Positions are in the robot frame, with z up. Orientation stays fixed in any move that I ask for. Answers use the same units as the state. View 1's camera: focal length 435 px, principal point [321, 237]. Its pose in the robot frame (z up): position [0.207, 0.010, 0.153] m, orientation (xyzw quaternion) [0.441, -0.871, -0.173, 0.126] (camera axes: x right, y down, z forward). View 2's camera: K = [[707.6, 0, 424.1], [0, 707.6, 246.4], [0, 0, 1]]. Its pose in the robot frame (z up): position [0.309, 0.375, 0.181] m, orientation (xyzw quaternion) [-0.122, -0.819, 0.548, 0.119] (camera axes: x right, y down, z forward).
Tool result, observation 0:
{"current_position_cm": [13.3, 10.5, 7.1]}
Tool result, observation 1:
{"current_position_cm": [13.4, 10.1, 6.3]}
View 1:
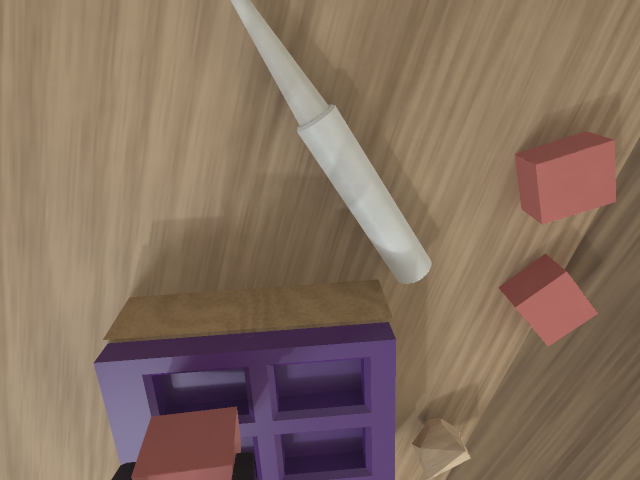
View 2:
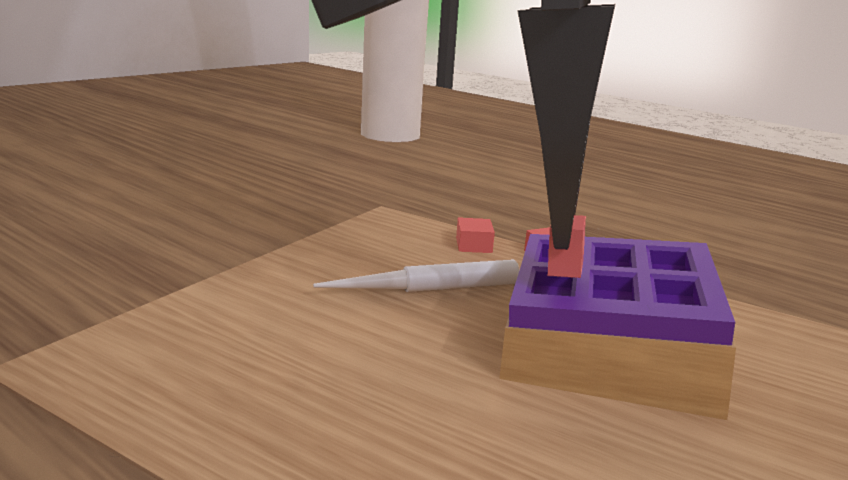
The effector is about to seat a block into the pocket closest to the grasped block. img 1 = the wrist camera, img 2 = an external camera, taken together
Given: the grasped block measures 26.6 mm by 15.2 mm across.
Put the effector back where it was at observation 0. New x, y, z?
[13.3, 10.5, 7.1]

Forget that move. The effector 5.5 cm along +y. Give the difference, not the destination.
[0.0, 5.5, 0.0]

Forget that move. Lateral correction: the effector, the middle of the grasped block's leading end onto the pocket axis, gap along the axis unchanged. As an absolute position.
[13.9, 9.7, 6.2]
